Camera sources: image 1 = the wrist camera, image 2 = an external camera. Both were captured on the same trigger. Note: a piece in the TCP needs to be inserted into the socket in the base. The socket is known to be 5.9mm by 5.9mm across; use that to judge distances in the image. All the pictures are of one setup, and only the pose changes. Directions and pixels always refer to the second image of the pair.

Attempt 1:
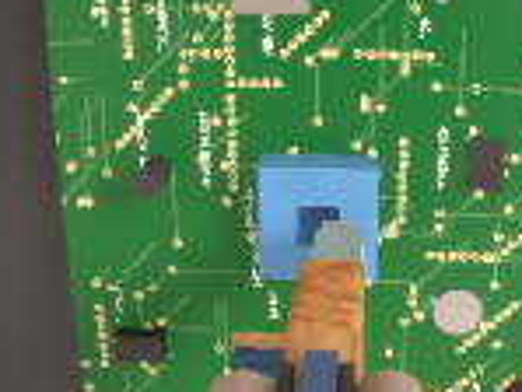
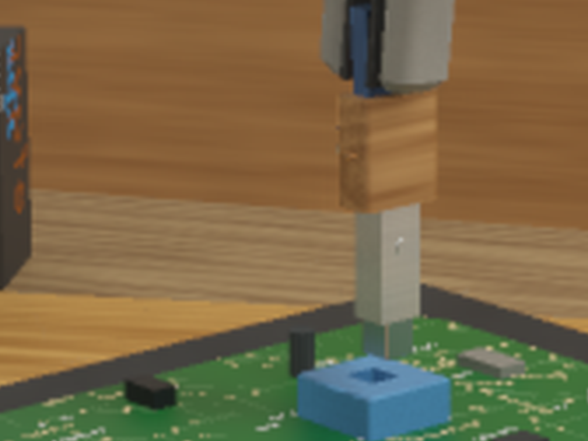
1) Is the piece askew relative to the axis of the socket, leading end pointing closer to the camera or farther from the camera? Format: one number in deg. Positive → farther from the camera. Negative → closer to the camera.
0

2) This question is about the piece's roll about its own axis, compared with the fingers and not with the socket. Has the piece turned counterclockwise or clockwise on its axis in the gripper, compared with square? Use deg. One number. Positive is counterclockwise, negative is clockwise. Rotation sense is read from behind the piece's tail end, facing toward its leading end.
0

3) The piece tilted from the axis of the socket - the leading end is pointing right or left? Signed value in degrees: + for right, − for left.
0

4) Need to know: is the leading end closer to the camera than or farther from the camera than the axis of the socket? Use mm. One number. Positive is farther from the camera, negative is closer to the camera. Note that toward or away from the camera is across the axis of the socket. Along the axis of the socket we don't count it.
-2.8

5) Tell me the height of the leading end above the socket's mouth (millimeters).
4.5

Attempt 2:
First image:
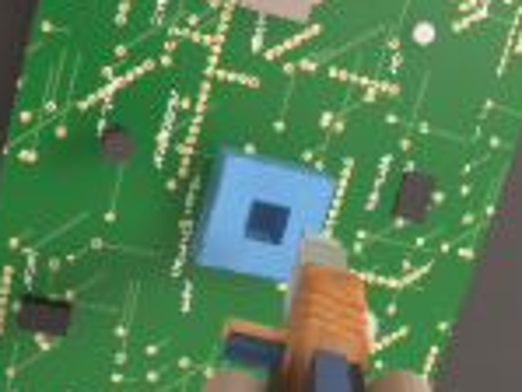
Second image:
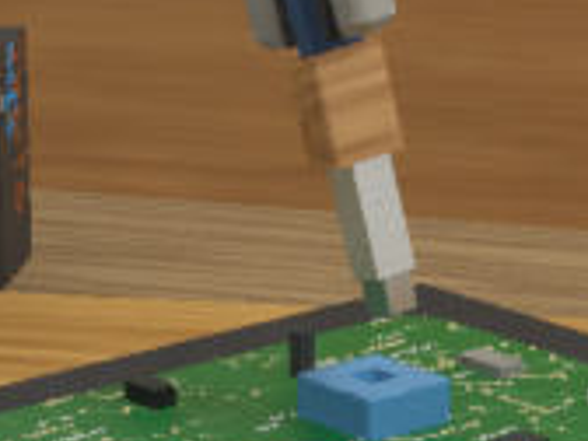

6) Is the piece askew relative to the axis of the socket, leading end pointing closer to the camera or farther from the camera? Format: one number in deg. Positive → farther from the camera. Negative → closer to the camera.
-7

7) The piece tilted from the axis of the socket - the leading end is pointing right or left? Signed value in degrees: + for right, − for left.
13

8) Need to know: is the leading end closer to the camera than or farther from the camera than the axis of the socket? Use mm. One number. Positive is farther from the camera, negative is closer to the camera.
-3.3

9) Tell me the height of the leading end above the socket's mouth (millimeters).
11.6

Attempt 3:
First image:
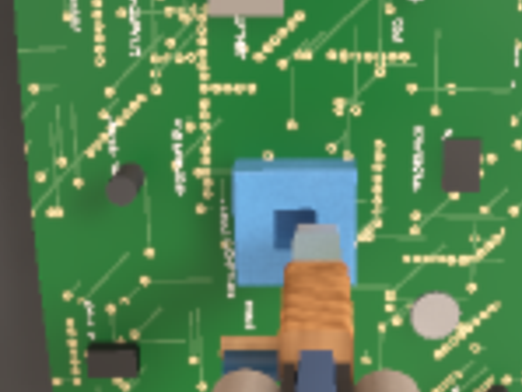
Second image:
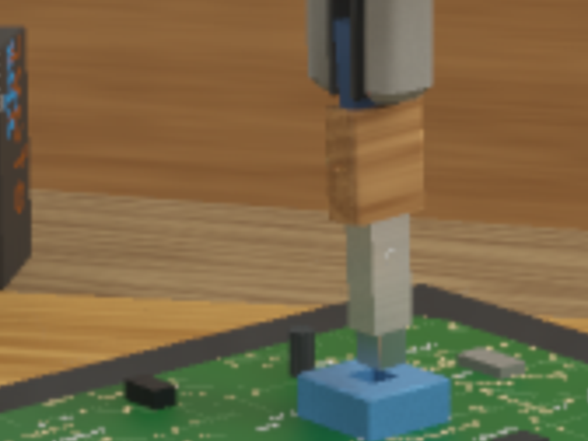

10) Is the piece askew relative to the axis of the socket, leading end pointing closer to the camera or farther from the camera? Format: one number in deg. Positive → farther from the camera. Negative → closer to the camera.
1

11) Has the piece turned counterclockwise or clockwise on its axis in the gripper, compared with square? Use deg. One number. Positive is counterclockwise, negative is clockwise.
0

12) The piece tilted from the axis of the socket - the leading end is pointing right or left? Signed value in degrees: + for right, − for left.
2

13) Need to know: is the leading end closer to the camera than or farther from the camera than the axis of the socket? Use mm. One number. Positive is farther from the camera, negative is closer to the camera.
-2.9

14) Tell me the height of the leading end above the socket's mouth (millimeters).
3.0

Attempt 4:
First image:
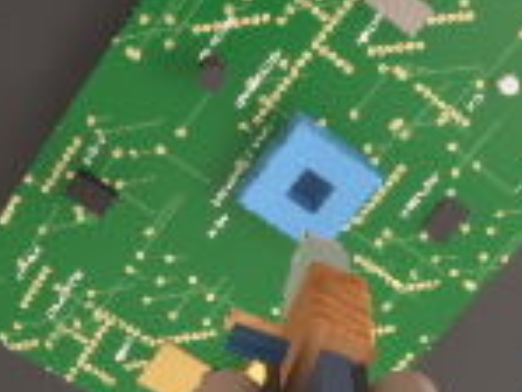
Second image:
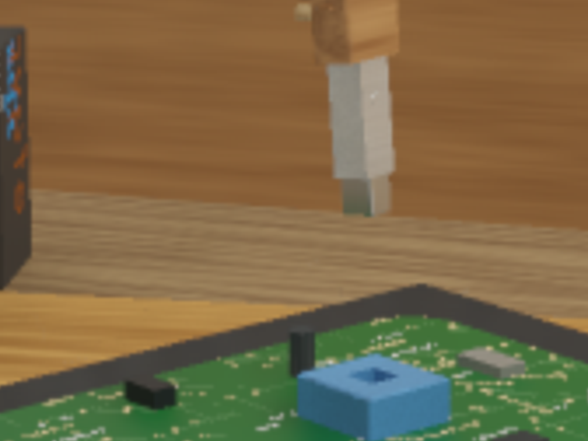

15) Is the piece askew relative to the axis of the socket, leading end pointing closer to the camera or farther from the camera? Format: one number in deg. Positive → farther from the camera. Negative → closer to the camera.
-5

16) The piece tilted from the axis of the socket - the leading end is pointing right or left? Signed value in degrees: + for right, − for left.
3

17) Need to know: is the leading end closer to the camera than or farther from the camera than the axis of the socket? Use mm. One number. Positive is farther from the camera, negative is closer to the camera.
0.8

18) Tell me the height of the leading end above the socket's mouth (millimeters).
26.3

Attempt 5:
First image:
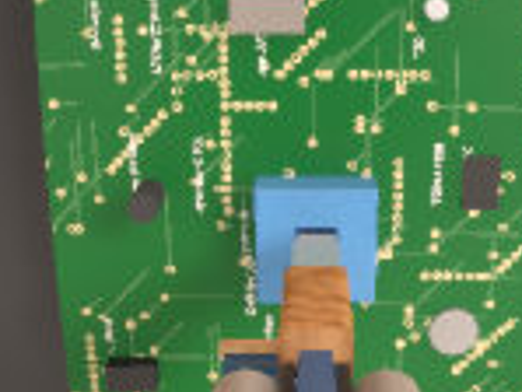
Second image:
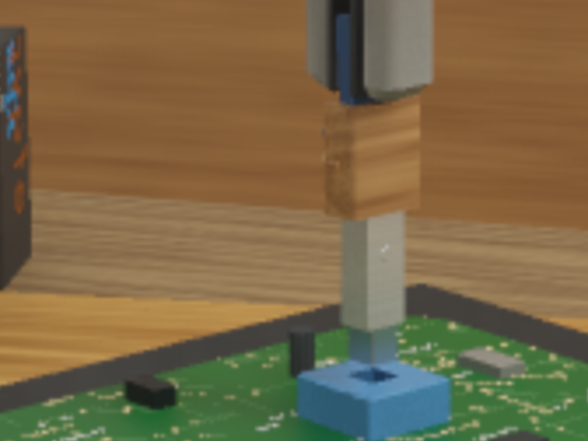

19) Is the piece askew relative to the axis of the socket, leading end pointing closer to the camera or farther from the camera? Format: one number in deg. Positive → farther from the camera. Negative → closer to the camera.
0

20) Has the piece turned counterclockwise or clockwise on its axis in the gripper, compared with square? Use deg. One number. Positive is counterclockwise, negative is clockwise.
0

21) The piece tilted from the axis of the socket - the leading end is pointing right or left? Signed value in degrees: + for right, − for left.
0

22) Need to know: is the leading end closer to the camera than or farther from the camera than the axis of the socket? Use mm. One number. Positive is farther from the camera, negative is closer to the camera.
0.0

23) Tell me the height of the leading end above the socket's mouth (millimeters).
2.6

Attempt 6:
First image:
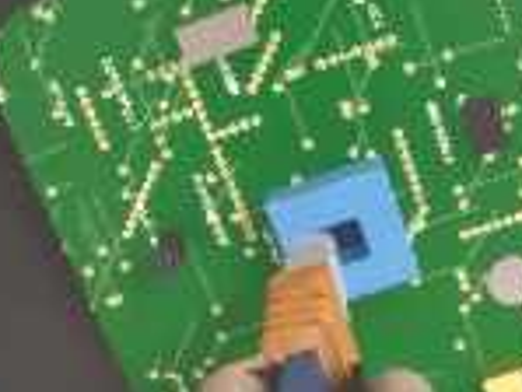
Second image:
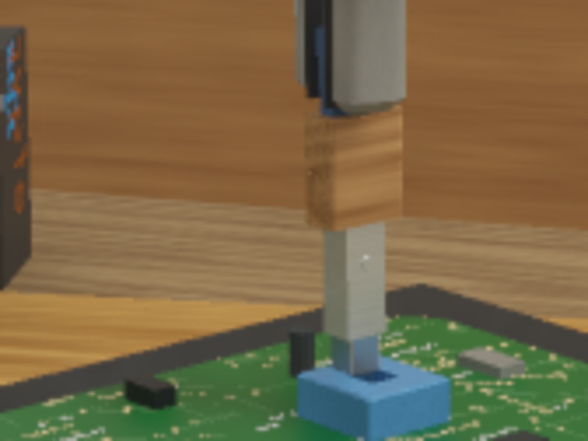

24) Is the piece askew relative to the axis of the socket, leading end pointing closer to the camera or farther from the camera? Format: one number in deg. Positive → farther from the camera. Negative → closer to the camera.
0

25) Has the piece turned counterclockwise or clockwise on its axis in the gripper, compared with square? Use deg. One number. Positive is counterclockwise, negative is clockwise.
17

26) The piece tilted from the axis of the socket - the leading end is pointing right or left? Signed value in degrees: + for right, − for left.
0

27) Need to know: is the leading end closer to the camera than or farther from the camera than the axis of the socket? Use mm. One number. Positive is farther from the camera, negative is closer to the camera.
2.9

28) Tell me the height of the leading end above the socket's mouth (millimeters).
0.2
